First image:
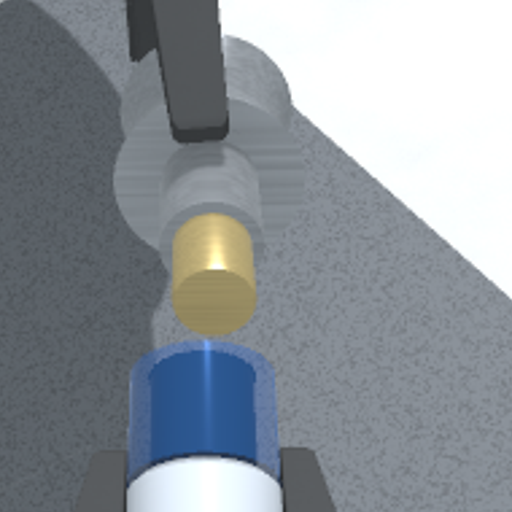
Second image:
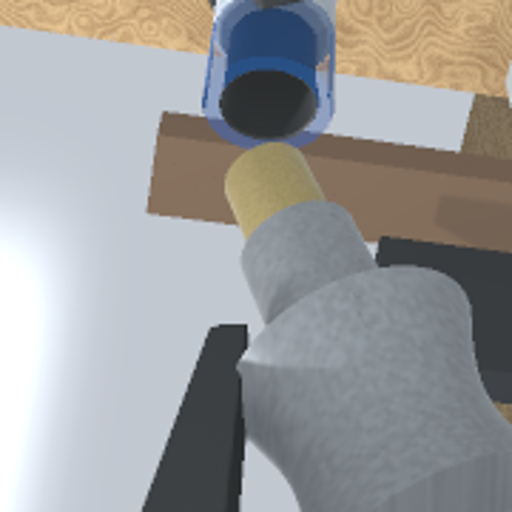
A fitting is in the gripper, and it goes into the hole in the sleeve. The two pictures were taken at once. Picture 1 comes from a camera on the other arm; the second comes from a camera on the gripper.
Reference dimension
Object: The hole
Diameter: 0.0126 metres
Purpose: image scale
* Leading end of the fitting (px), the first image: (214, 302)
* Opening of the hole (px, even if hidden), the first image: (202, 378)
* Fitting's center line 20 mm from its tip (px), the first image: (210, 220)
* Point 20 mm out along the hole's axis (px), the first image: (200, 244)
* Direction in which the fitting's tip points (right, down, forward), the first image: [0.01, 0.44, -0.90]
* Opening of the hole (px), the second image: (268, 105)
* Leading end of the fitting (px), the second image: (264, 173)
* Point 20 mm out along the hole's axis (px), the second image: (259, 220)
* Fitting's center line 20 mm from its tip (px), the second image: (318, 288)
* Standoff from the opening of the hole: 10.8 mm
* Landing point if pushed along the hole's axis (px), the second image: (268, 114)
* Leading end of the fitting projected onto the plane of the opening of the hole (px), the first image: (216, 377)

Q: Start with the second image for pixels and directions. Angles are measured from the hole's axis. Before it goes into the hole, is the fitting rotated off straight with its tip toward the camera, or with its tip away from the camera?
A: It's rotated with its tip away from the camera.

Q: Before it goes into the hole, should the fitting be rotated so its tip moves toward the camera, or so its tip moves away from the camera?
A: It should be rotated so its tip moves toward the camera.

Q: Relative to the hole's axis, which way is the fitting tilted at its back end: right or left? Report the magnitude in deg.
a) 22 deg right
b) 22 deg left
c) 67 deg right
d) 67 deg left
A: a

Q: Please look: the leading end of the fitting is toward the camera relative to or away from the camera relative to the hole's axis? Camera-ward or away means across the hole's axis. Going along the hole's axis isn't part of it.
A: Away

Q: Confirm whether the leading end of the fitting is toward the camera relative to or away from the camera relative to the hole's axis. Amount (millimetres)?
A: 1.7 mm away
